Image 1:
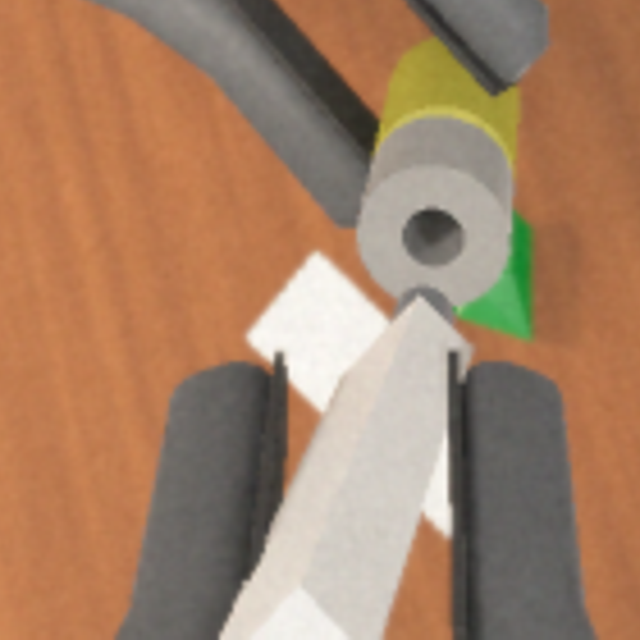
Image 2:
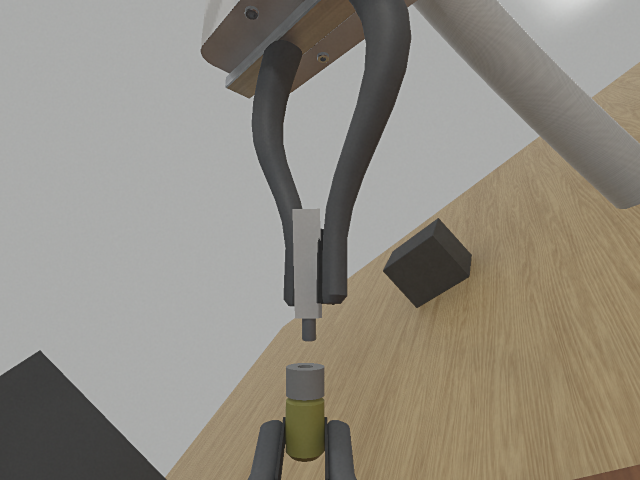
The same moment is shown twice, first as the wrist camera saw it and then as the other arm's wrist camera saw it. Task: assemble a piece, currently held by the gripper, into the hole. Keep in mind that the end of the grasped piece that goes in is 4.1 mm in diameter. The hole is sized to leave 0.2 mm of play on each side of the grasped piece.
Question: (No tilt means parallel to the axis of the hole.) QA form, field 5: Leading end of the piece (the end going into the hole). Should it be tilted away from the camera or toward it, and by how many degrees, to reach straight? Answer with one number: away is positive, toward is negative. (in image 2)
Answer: -8°
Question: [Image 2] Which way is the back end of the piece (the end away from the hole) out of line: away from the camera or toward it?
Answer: Toward it
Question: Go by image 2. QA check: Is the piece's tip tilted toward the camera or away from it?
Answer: The tip is tilted 8° away from the camera.
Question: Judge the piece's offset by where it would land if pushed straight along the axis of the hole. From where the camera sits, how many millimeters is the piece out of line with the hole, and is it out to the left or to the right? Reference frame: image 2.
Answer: 1.1 mm, to the right
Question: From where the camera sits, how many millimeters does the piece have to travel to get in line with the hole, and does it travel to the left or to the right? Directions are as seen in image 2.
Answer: 1.1 mm, to the left
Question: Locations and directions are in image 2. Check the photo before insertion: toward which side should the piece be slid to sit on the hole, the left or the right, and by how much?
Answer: The left, 1.1 mm
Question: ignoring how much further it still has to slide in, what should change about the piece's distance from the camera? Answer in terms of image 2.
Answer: make it closer
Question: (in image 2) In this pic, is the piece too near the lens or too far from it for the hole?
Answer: Too far
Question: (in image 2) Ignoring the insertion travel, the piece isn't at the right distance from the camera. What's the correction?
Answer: Bring it closer to the camera.
